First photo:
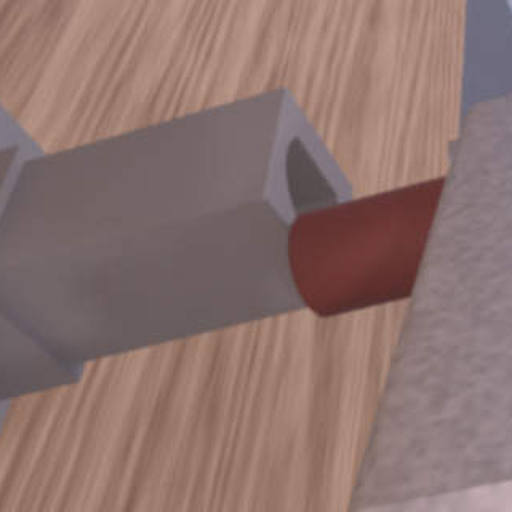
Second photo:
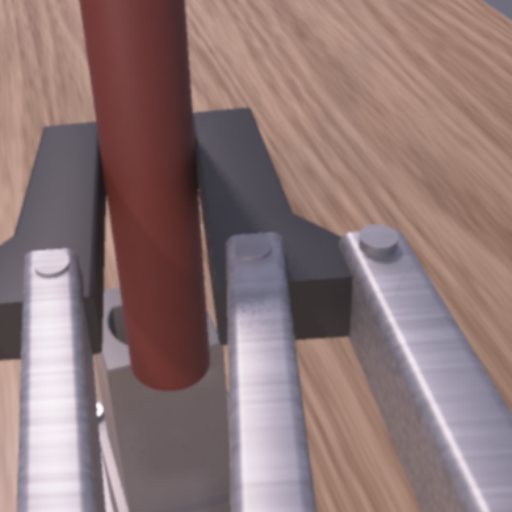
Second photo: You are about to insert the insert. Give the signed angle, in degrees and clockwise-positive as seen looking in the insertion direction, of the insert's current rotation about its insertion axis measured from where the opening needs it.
+13°
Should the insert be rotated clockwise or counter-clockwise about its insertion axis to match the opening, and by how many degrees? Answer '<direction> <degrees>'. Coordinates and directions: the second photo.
counter-clockwise 13
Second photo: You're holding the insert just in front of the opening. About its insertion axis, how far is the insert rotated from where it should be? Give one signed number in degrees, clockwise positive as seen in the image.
+13°
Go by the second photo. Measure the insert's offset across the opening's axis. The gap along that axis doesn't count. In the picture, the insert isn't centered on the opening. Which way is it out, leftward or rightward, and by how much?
Rightward, 2.9 mm
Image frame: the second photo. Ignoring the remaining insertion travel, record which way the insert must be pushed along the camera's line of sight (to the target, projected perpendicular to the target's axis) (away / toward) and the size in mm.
Away, 14.0 mm
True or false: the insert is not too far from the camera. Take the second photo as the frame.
True
